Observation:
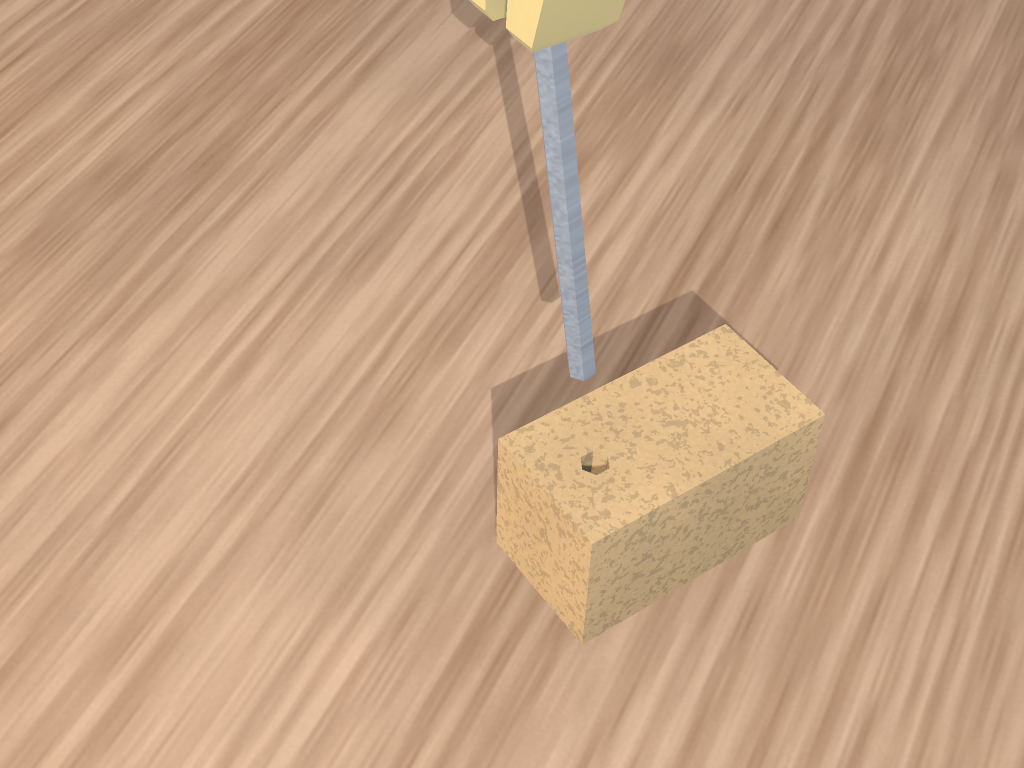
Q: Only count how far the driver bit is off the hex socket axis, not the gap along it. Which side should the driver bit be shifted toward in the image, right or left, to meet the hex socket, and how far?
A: Right, 2.9 mm
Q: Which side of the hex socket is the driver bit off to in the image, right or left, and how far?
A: Left, 2.9 mm
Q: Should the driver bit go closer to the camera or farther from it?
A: Farther
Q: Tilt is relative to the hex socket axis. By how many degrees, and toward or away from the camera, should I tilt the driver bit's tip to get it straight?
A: 5 degrees, toward the camera.
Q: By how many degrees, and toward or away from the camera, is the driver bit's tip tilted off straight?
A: 5 degrees, away from the camera.
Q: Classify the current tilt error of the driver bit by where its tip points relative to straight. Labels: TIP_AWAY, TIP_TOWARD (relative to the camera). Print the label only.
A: TIP_AWAY
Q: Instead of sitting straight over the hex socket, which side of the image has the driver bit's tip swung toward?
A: Right
